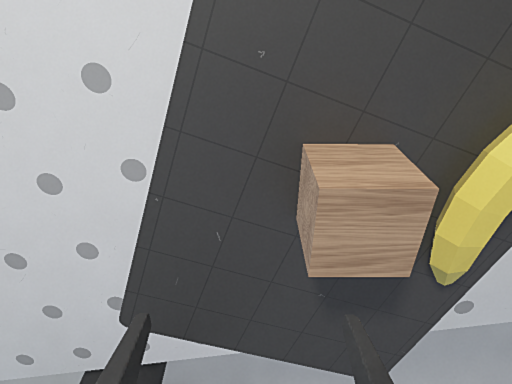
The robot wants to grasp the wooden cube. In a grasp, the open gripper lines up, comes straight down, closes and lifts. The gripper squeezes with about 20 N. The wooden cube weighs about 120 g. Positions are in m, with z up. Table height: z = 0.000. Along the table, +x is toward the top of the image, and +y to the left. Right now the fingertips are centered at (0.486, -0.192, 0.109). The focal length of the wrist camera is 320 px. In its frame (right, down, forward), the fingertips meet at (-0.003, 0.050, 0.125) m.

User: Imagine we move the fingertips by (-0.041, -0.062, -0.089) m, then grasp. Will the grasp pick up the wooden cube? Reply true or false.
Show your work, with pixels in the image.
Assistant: Open fingertips: (285, 249) and (392, 250)
Their height above the table: 0.020 m
Way in: clear.
Between the pads: nothing. They close 0.008 m to the side of it.
Answer: false

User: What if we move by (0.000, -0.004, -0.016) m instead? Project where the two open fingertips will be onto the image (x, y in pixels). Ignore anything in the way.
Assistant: (169, 287) and (342, 289)
